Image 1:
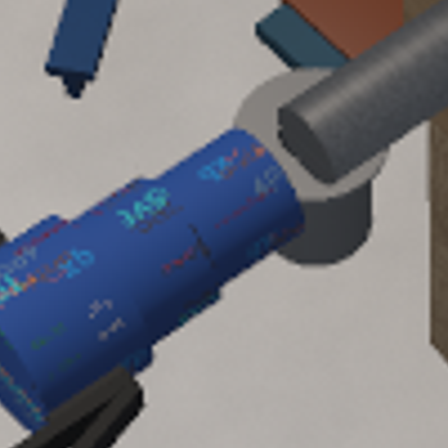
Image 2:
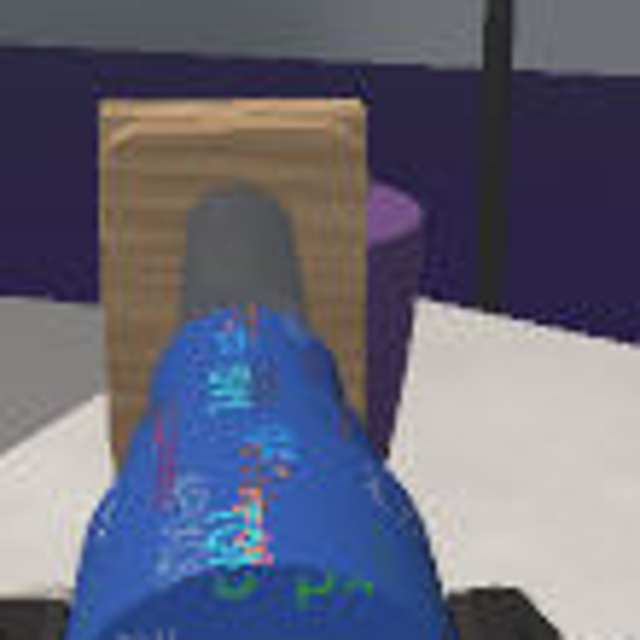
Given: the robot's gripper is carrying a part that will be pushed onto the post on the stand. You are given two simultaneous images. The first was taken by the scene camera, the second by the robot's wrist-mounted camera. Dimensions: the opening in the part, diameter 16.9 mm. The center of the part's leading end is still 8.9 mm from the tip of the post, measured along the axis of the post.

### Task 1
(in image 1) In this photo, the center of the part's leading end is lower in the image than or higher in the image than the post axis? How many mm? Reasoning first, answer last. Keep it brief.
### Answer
Leading end at [266, 181], post at [305, 146]
Gap along the axis ≈ 8.9 mm
Pushed straight on, it lands at [306, 154]
Its miss has a component of 6.6 px toward the bottom of the picture
Scale that way ≈ 5.73 px/mm
Offset = 6.6 / 5.73 = 1.2 mm
Final answer: lower, 1.2 mm
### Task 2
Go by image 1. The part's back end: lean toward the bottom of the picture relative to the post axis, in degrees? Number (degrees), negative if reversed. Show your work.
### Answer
Leading end at [266, 181]
50 mm back along its center line: [33, 335]
If it were straight, that would be at [33, 337]
The difference has a component of 2.5 px toward the top of the picture
At about 5.91 px/mm, that's 2.5 / 5.91 = 0.4 mm
Its back end leans asin(0.4 / 50) = 0° that way
Final answer: 0
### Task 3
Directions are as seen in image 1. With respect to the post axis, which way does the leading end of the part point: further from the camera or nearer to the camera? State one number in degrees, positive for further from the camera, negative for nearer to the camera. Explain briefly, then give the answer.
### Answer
If it were straight, the part would be seen about 72° from end-on
It's seen about 71° from end-on
Its back end leans 72 - 71 = 1° nearer to the camera, so its leading end points further from the camera
Final answer: 1
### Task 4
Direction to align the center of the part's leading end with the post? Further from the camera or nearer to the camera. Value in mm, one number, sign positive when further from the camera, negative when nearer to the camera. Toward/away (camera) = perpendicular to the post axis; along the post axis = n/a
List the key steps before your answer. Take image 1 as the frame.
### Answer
Image 1: leading end at [266, 181], post at [305, 146]
Image 2: leading end at [246, 396], post at [244, 344]
Let g be the gap along the axis, d the offset away from image 1's camera, and s the offset downward in image 1
s ≈ 1.2 mm
In image 1 it looks 9.1 mm out along the axis: 0.95 g + 0.32 d = 9.1
In image 2 it looks 5.8 mm out along the axis: 0.41 g + 0.78 d + 0.46 s = 5.8
Solving: g = 8.9 mm, d = 2.1 mm
Final answer: -2.1
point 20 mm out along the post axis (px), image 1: [214, 207]
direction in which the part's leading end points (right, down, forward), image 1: [0.76, -0.53, 0.37]
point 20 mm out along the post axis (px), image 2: [248, 424]
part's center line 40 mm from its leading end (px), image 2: [257, 606]
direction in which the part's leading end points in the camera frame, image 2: [-0.01, -0.23, 0.97]
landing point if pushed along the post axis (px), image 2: [244, 362]
